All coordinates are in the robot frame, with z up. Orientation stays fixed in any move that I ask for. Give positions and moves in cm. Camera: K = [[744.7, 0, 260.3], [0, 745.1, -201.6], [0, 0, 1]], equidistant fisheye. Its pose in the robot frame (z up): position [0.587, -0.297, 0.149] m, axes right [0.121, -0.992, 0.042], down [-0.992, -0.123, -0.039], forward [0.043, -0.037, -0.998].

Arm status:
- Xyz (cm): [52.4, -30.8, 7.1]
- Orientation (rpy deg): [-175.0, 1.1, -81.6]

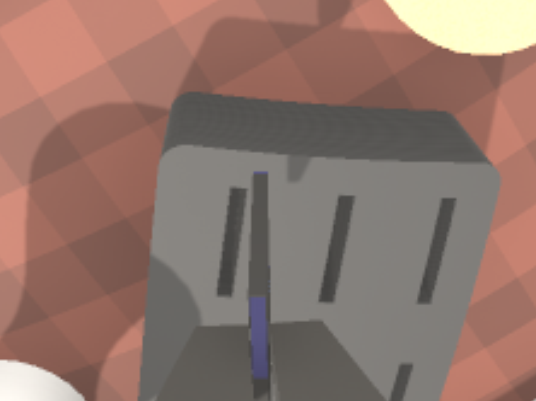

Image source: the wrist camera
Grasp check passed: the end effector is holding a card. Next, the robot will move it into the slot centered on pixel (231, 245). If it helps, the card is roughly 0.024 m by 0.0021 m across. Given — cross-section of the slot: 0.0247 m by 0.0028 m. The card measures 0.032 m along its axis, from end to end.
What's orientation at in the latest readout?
[-175.0, 1.1, -81.6]

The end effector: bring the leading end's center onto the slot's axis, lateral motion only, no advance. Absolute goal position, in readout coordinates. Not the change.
[51.0, -30.5, 7.1]

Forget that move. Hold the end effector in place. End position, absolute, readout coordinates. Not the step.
[52.4, -30.8, 7.1]
